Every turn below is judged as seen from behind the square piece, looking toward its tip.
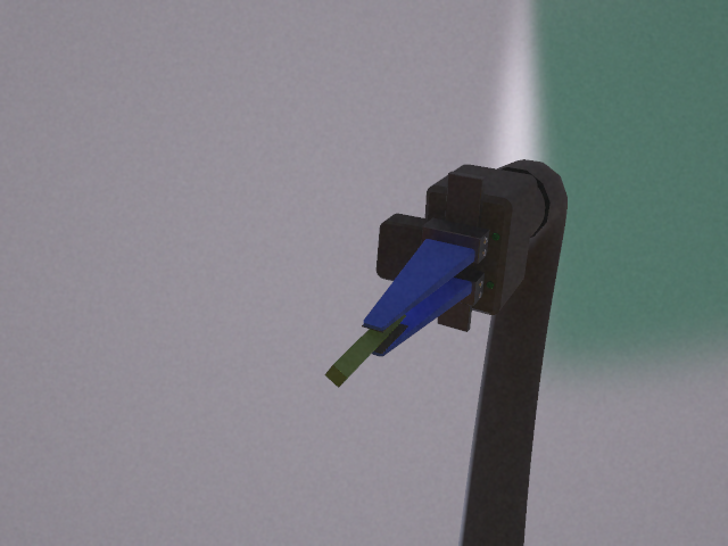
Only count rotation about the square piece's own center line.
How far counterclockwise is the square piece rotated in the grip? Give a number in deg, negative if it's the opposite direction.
31.7

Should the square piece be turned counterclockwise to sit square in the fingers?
No
